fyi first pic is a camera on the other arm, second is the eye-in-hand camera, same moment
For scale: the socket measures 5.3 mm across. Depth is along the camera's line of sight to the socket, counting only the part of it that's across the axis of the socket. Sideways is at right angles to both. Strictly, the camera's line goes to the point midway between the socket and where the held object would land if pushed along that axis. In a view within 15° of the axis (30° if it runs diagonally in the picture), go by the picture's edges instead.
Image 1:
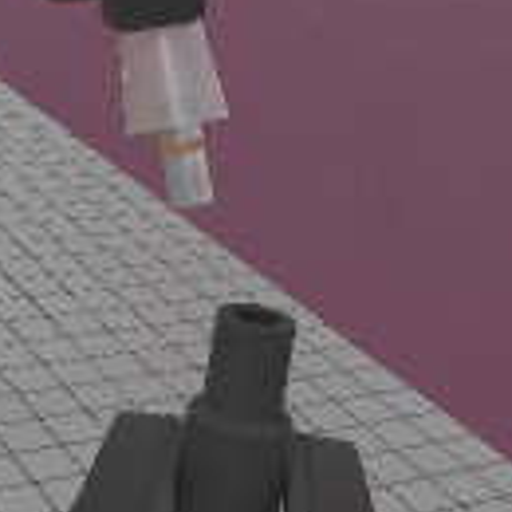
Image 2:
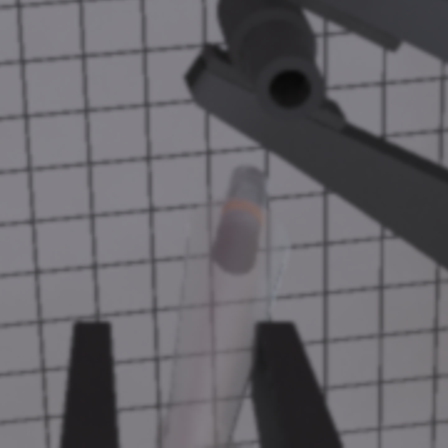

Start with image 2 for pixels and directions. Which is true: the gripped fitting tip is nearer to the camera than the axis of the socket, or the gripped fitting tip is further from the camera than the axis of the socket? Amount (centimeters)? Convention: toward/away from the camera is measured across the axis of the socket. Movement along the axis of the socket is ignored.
Further, 0.34 cm
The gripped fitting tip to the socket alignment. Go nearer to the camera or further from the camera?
Nearer
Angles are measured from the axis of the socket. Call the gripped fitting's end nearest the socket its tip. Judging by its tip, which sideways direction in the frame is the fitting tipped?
Right
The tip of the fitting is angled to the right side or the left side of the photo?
It is angled to the right side.
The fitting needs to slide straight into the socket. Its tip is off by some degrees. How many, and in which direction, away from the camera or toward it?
6 degrees, toward the camera.
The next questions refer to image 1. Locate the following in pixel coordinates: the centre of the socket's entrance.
(256, 317)
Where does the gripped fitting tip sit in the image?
(192, 204)
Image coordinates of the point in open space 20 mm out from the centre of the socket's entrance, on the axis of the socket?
(286, 131)
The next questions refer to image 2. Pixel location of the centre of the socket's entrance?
(290, 89)
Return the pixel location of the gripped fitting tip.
(249, 180)
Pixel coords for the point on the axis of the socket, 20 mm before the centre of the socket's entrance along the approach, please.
(328, 180)
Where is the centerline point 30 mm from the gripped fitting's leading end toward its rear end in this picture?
(202, 411)
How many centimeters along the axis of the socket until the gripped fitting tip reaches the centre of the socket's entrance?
1.00 cm
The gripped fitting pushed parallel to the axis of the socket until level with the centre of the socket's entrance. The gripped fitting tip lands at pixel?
(235, 134)
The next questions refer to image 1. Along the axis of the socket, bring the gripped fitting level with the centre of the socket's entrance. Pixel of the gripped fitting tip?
(178, 296)
